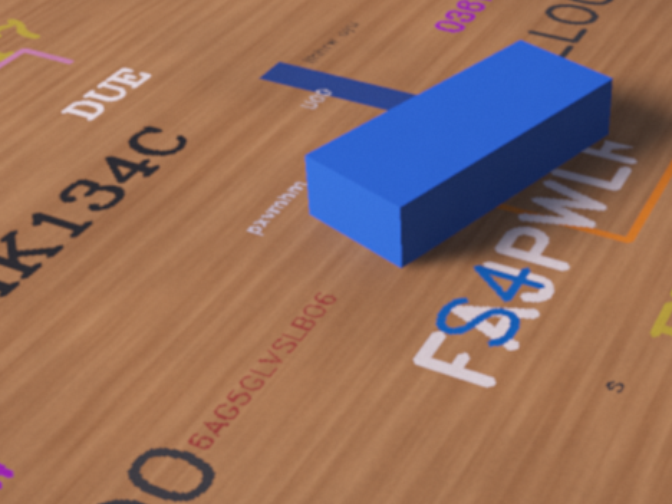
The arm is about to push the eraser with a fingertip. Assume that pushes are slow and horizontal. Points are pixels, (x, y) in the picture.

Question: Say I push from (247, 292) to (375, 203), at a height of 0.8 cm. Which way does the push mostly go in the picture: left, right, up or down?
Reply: right

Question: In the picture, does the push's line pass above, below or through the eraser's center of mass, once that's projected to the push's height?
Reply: Through it

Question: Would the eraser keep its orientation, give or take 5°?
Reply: Yes.
